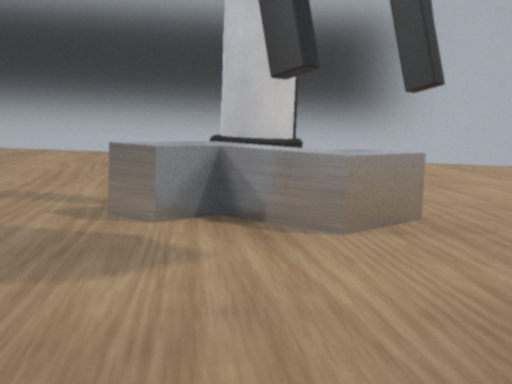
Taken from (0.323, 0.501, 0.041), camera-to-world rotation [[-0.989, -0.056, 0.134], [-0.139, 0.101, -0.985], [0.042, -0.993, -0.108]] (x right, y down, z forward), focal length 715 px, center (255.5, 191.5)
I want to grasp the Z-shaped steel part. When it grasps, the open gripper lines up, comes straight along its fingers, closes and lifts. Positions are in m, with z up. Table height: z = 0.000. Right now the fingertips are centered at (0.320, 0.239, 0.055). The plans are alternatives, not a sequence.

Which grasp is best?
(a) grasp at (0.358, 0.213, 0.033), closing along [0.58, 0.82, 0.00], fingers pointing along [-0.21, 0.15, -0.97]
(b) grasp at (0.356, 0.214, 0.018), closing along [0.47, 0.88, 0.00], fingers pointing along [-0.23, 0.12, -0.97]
(b)

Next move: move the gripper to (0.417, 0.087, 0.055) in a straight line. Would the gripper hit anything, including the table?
No

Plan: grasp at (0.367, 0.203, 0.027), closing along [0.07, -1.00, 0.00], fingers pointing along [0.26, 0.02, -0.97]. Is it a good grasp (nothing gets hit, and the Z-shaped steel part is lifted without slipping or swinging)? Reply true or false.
false

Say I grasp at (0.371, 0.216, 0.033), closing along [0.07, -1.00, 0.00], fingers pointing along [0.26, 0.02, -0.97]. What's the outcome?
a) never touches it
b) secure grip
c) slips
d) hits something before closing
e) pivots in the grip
a

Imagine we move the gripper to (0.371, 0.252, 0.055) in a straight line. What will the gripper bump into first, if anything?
Nothing

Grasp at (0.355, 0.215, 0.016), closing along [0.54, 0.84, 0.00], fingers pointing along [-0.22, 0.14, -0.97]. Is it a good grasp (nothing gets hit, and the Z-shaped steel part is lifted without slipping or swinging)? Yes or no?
Yes

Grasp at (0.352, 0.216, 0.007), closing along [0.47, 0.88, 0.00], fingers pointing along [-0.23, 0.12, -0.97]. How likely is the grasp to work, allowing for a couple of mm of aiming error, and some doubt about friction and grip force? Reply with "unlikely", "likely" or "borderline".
likely

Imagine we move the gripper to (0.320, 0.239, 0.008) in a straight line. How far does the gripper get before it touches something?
About 0.025 m

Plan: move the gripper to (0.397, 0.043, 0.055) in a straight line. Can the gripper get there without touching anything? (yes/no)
yes

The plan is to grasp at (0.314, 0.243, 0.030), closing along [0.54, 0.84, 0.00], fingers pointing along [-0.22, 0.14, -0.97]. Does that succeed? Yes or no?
No
